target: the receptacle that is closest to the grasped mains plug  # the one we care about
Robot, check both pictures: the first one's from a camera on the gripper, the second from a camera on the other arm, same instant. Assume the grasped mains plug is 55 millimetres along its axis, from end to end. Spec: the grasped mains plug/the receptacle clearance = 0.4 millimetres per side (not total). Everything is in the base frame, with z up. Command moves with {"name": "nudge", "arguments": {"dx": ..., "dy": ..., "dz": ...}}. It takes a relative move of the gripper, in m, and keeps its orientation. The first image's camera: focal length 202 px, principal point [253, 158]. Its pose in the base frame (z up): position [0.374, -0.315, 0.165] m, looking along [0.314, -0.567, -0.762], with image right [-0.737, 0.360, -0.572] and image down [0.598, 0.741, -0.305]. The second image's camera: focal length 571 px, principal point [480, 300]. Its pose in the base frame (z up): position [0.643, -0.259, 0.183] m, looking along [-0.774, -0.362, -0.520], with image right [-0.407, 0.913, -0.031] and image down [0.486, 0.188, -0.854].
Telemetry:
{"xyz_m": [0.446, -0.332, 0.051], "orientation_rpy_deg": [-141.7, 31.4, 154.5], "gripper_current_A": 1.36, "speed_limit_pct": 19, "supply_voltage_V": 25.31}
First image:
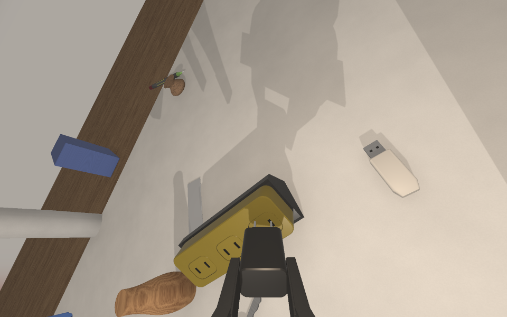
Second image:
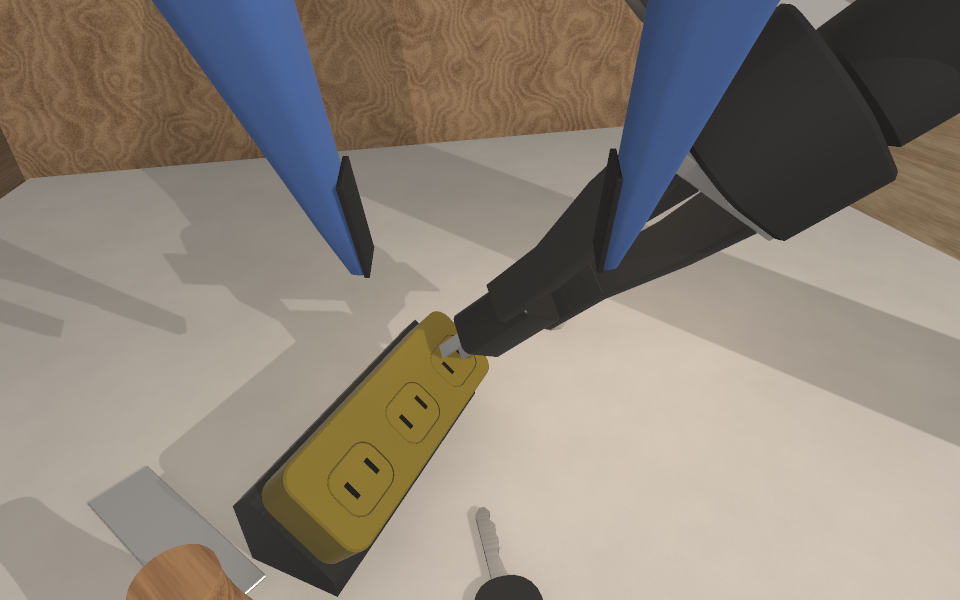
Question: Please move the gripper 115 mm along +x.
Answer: {"name": "nudge", "arguments": {"dx": 0.115, "dy": 0.000, "dz": 0.000}}
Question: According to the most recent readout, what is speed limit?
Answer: 19%
